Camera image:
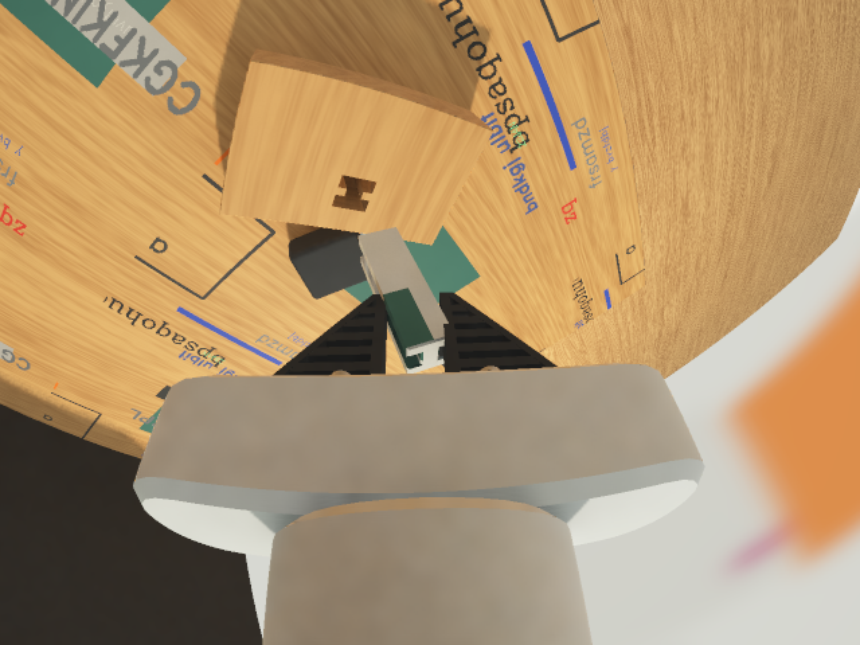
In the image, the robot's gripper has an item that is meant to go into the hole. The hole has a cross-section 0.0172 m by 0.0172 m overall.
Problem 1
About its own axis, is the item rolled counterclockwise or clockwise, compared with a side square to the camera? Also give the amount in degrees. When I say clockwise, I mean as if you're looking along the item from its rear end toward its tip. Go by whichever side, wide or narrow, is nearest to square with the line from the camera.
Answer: clockwise, 16°

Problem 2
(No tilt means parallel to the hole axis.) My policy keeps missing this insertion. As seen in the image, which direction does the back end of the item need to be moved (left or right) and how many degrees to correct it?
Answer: Left, 4 degrees

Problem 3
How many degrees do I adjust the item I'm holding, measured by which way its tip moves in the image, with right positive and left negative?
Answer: 4°

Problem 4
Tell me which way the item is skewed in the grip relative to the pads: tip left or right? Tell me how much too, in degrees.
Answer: left, 19°

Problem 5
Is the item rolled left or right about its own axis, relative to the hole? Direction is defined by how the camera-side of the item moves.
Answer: left

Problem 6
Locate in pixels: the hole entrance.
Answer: [353, 194]

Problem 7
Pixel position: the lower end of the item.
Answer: [377, 245]

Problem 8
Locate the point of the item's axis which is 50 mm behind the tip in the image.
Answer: [424, 342]

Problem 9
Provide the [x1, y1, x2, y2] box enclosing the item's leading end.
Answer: [359, 228, 394, 261]

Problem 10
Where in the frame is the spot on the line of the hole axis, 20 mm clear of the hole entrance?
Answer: [361, 216]

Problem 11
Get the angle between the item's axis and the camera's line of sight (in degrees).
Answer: 42°

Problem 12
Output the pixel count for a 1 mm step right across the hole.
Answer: 2.1

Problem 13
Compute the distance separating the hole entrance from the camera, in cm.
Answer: 18.9 cm

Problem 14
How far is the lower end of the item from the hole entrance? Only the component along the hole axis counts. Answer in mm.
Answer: 41.4 mm

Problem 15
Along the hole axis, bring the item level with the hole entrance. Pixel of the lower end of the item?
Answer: [359, 193]

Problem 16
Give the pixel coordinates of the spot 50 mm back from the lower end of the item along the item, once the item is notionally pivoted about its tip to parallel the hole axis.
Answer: [412, 343]
